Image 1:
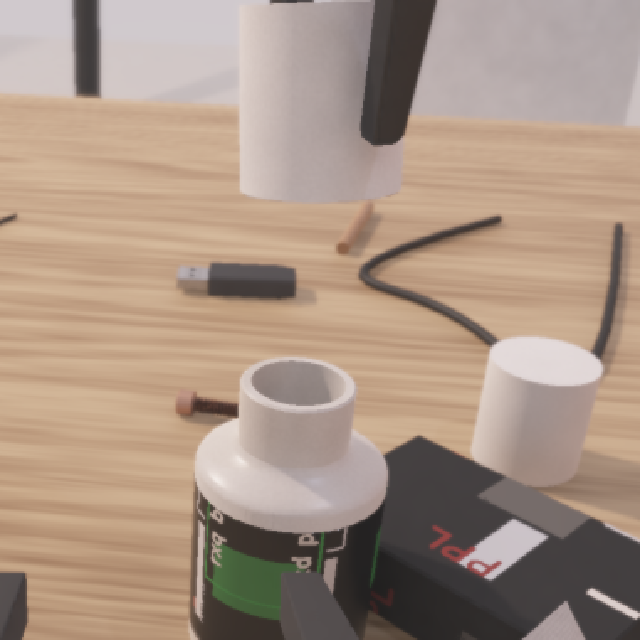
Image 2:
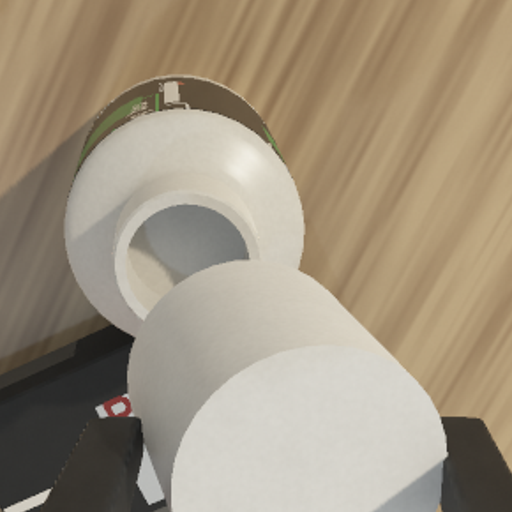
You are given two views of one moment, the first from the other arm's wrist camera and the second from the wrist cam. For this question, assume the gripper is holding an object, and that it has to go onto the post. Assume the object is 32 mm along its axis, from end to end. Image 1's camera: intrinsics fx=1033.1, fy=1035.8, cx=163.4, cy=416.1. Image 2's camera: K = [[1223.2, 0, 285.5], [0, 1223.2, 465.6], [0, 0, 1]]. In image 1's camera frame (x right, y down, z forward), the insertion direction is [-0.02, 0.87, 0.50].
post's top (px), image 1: x=298, y=382
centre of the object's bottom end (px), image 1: x=319, y=189
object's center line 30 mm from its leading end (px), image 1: x=324, y=13
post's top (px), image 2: x=188, y=265
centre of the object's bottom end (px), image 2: x=243, y=373
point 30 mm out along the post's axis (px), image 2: x=193, y=330
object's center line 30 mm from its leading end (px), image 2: x=308, y=474
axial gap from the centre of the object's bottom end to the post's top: 36 mm
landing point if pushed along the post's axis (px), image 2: x=228, y=289
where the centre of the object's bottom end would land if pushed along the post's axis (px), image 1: x=303, y=366

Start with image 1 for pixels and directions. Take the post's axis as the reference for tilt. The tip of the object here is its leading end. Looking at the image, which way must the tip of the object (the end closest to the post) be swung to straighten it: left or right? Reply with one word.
left

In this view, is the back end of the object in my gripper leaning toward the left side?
Yes

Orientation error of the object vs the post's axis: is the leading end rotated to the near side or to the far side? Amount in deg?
near side, 8°

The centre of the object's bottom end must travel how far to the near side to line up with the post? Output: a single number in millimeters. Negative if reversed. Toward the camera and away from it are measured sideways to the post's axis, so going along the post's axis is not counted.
7

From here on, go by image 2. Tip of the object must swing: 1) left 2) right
2

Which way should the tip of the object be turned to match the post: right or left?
Right

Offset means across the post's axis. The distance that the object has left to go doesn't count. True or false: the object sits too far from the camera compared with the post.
True

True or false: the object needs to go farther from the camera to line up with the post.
False
